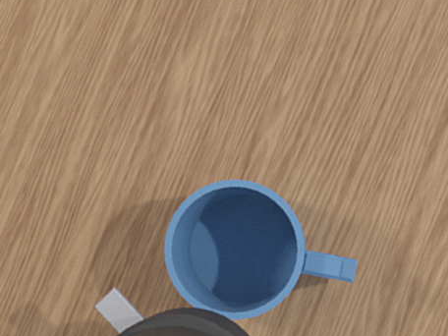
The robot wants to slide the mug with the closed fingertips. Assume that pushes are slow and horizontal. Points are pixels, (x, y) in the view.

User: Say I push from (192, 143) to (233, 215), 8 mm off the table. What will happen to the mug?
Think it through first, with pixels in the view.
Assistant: In the view, it goes mostly down.
The center of mass is at (252, 250).
The push's line passes through the center of mass.
Pushing down, through the center of mass, slides it with almost no turn.
Answer: It slides along with almost no turn.
